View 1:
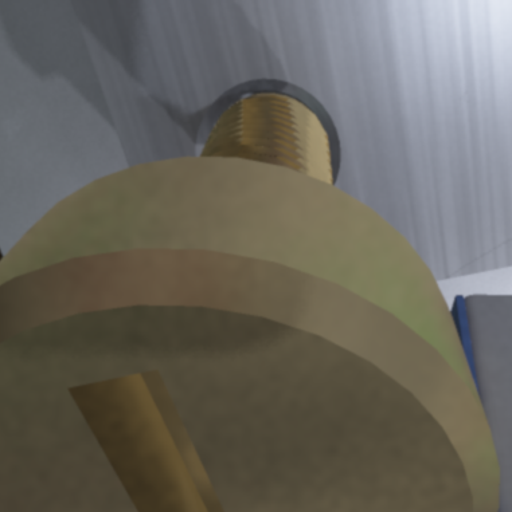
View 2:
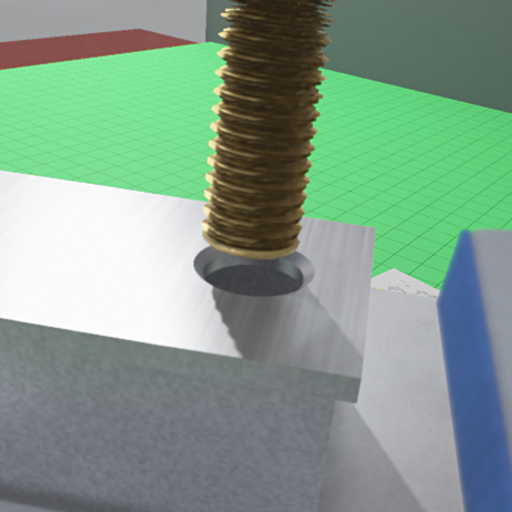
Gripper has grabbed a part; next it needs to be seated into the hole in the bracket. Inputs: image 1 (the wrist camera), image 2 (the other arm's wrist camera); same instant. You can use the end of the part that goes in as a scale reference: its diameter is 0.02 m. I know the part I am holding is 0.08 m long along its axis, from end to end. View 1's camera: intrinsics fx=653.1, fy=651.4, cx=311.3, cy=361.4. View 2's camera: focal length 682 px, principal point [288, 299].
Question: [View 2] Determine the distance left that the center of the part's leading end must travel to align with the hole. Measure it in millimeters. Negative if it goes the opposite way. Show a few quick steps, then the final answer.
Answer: Tip at [250, 240], hole at [254, 265]
Gap along the axis ≈ 6.3 mm
Pushed straight in, it lands at [247, 268]
Its miss has a component of 6.2 px left
Scale that way ≈ 4.89 px/mm
Offset = 6.2 / 4.89 = 1.3 mm
=> -1.3
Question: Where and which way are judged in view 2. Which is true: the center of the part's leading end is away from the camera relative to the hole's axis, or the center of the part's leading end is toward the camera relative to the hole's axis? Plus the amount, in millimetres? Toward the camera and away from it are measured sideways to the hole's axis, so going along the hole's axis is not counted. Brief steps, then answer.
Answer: View 2: tip at [250, 240], hole at [254, 265]
View 1: tip at [270, 154], hole at [268, 156]
Let g be the gap along the axis, d the offset away from view 2's camera, and s the offset to the right in view 2
s ≈ -1.3 mm
In view 2 it looks 4.9 mm out along the axis: 0.89 g + 0.46 d = 4.9
In view 1 it looks -0.5 mm out along the axis: 0.22 g + 0.81 d + 0.55 s = -0.5
Solving: g = 6.2 mm, d = -1.4 mm
=> 1.4 mm toward
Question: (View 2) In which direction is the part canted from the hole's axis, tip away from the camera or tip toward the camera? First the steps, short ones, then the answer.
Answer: If it were straight, the part would be seen about 65° from end-on
It's seen about 68° from end-on
Its back end leans 68 - 65 = 3° away from the camera, so its tip points toward the camera
=> Toward
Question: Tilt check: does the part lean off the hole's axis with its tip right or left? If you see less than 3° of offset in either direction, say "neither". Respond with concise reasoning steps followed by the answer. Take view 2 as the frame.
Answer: Tip at [250, 240]
30 mm back along its center line: [269, 86]
If it were straight, that would be at [262, 88]
The difference has a component of 7.3 px right
At about 5.61 px/mm, that's 7.3 / 5.61 = 1.3 mm
Its back end leans asin(1.3 / 30) = 2° that way, so its tip points left
=> neither
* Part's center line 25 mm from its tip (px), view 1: [259, 211]
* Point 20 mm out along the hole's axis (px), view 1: [262, 188]
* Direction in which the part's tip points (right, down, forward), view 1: [0.00, -0.57, 0.82]
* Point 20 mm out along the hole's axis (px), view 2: [262, 173]
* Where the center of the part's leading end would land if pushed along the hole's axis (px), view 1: [271, 145]
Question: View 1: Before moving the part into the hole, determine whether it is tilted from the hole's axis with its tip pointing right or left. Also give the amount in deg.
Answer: 1° right
